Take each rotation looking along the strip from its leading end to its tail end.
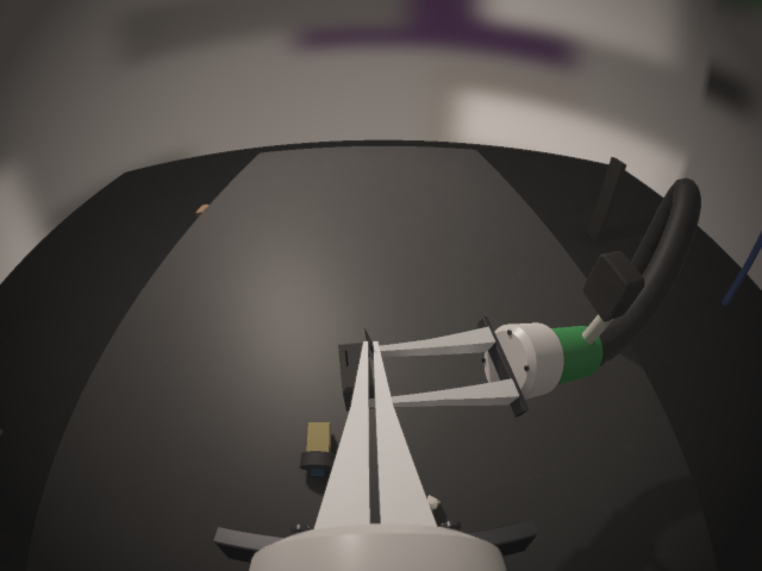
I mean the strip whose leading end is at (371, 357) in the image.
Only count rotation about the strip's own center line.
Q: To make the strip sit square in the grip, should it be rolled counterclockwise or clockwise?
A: Counterclockwise
